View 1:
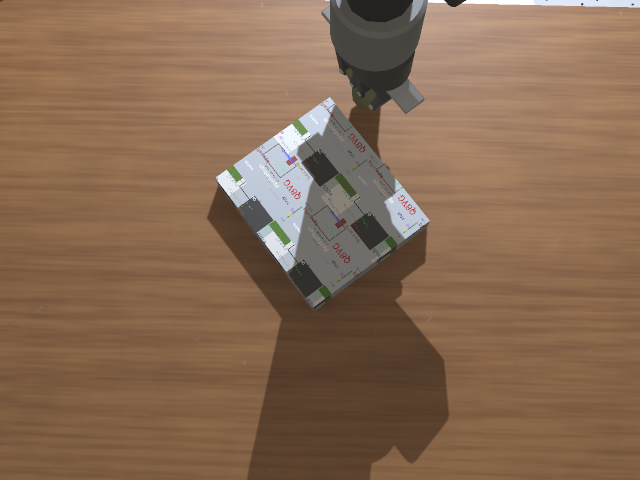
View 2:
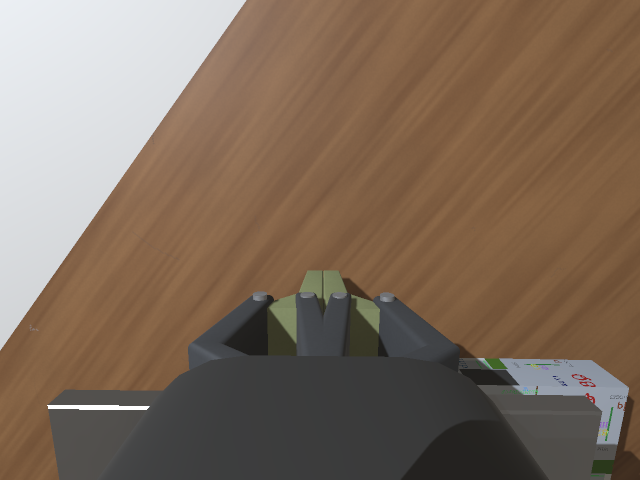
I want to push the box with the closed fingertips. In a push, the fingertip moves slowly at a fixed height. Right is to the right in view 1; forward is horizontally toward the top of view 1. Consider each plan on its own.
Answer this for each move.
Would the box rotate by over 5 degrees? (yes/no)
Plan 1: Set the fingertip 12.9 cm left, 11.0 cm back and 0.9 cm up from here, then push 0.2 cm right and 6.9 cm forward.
yes
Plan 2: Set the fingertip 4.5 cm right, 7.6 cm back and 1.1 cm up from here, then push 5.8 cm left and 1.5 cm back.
no
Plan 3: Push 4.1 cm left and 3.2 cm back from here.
yes
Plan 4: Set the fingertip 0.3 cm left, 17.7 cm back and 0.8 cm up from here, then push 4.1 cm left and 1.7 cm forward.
yes
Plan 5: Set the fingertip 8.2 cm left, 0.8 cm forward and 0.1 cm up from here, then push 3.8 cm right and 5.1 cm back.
yes
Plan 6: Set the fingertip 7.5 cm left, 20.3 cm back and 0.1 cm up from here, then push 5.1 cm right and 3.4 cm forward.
yes
